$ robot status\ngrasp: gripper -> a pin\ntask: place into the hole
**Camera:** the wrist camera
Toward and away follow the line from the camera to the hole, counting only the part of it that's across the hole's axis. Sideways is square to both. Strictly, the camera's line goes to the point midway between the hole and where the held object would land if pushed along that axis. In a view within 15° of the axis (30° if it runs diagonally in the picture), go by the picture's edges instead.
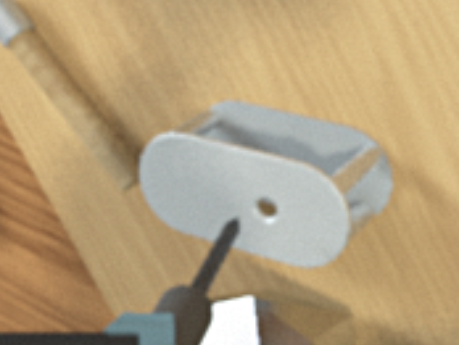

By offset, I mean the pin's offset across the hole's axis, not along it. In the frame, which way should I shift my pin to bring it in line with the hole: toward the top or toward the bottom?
bottom
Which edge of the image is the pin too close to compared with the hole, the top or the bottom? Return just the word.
top
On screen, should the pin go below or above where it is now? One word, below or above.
below
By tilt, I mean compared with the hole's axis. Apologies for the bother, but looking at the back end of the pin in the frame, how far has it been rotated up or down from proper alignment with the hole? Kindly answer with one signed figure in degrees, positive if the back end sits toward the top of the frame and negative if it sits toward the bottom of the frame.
-11°
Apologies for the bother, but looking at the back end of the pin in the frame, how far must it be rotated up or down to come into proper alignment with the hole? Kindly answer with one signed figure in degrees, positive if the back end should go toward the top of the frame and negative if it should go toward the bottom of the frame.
+11°
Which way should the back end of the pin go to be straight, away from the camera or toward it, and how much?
Away from the camera, 12 degrees.
